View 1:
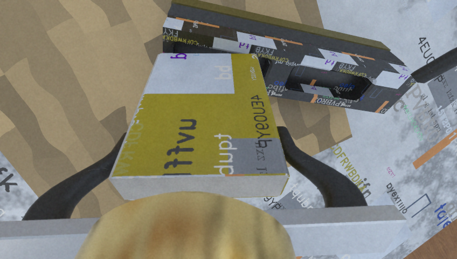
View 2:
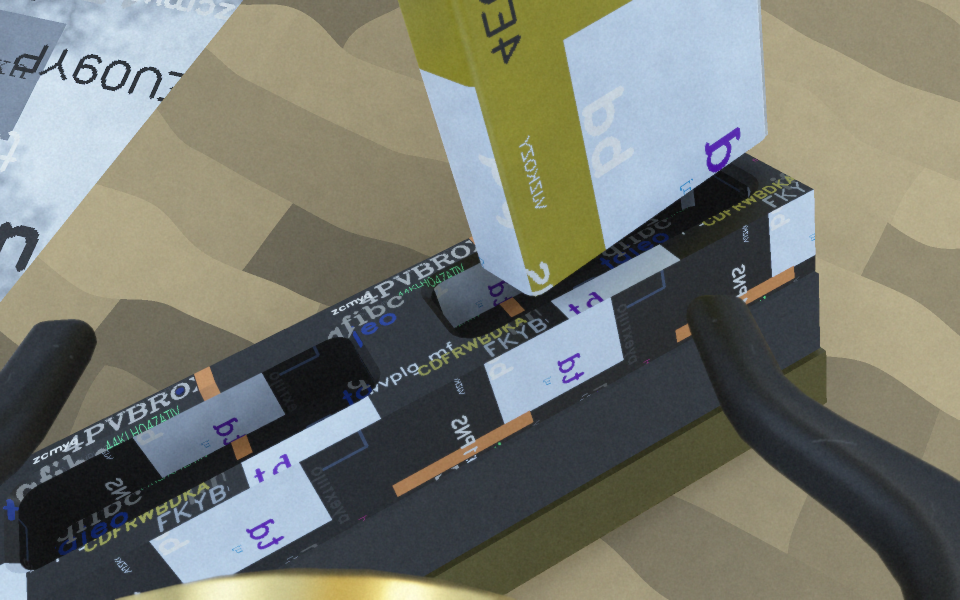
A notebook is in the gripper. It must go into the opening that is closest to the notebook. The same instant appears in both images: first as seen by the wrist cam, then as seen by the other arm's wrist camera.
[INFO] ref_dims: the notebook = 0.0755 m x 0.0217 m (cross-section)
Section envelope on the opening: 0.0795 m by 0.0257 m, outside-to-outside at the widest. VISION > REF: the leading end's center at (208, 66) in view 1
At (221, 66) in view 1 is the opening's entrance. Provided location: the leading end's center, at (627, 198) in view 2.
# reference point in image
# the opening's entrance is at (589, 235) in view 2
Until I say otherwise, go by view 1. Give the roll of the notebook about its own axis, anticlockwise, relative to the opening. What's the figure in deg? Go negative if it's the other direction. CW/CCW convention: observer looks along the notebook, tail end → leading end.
+11
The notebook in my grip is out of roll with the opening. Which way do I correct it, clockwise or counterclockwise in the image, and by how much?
Clockwise, by 11°.
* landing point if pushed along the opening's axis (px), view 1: (209, 62)
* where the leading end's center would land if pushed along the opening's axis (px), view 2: (631, 220)
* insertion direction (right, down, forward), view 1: [-0.03, -0.73, 0.69]
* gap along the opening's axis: 6 mm
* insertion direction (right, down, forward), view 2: [0.25, 0.75, 0.61]
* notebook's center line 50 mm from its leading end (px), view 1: (206, 107)
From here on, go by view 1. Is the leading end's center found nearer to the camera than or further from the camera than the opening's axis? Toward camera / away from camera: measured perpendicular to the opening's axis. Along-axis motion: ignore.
nearer
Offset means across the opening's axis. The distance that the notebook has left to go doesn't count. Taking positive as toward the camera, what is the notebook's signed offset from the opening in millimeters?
+4 mm
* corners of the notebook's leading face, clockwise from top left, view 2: (476, 264), (703, 114), (771, 135), (534, 300)
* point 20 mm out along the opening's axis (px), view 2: (573, 164)
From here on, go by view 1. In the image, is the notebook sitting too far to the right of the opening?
No
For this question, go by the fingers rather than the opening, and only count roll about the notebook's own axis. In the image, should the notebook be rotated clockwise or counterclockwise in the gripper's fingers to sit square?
counterclockwise
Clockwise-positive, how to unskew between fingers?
-2°
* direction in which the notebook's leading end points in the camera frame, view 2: [0.25, 0.75, 0.61]
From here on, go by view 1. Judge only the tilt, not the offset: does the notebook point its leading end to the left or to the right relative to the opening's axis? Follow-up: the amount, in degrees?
0 degrees
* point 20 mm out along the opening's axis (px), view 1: (221, 80)
